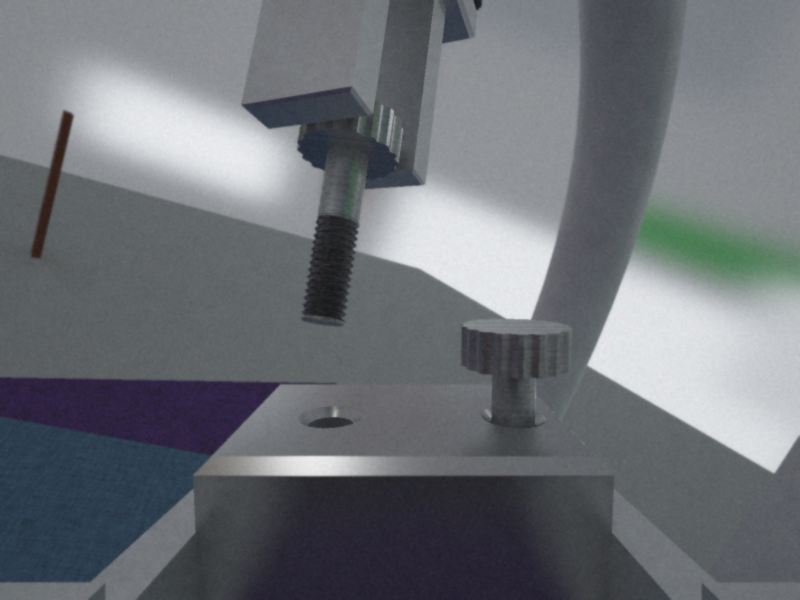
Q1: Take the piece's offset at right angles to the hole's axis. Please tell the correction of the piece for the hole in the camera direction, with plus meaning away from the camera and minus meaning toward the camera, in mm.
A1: +1.1 mm

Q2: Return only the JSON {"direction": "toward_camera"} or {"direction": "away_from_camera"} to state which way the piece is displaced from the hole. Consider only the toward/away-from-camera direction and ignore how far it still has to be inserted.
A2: {"direction": "toward_camera"}

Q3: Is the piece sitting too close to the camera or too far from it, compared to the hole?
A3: Too close

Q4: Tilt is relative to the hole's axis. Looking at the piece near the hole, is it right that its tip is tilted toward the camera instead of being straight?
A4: Yes

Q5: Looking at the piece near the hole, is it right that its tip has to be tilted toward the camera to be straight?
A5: No

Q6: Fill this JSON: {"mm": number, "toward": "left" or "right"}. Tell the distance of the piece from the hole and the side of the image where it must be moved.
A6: {"mm": 1.1, "toward": "right"}

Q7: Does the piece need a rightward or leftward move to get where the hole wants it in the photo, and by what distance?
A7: Rightward, 1.1 mm

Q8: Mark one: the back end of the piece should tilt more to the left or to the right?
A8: left
